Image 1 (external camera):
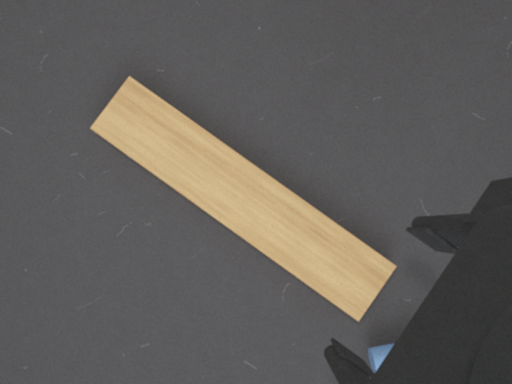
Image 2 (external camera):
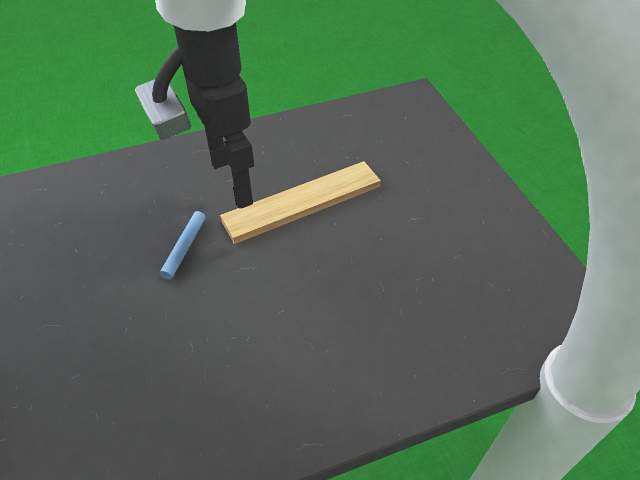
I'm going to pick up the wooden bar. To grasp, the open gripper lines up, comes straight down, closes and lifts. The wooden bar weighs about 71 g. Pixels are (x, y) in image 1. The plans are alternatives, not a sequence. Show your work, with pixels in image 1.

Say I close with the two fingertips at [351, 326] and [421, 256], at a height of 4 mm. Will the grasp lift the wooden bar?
Way in: clear.
The fingers overlap it by 8 mm from their tips.
They only catch its edge, so the first finger pushes it aside.
Answer: No

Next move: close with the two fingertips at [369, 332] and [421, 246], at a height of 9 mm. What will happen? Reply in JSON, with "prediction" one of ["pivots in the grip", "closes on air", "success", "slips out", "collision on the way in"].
Way in: a finger hits the plastic rod at [373, 353].
Answer: {"prediction": "collision on the way in"}
